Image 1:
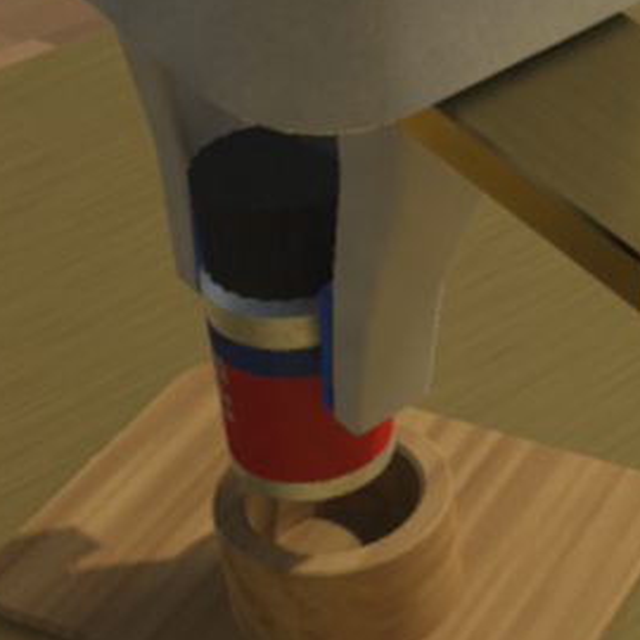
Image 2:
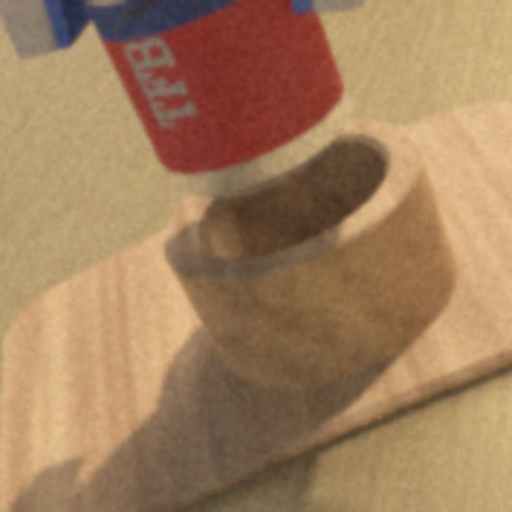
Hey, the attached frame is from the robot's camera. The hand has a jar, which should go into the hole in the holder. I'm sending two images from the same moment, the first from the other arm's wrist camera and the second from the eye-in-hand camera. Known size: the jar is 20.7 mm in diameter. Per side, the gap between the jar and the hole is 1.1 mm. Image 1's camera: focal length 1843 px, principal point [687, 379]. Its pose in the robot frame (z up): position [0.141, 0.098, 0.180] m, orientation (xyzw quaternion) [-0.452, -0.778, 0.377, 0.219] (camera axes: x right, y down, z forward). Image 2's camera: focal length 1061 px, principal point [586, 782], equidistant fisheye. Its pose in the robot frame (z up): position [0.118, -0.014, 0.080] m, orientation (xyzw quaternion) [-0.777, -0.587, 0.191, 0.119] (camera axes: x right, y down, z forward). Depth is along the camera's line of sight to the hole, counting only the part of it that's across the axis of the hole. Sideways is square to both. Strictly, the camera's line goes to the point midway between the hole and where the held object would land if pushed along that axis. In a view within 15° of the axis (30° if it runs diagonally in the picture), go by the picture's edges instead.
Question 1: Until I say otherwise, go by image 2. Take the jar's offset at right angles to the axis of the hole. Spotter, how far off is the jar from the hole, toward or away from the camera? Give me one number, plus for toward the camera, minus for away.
+1.8 mm

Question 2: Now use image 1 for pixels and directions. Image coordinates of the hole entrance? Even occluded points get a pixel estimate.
[332, 489]

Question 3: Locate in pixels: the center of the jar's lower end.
[314, 458]

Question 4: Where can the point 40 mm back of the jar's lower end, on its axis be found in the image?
[279, 191]

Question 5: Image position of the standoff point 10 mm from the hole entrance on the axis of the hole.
[323, 431]

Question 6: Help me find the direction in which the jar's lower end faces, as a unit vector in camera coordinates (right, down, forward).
[-0.02, 0.79, 0.61]

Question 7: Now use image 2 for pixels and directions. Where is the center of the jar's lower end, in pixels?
[264, 153]

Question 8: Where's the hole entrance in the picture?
[287, 191]

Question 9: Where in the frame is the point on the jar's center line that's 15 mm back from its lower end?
[216, 38]

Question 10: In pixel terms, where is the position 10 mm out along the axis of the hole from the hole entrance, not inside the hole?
[257, 120]

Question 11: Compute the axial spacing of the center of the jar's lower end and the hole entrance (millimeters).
6.7 mm

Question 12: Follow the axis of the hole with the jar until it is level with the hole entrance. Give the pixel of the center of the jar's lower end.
[285, 200]

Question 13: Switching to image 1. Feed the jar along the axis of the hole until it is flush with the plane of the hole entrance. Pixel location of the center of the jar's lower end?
[320, 497]
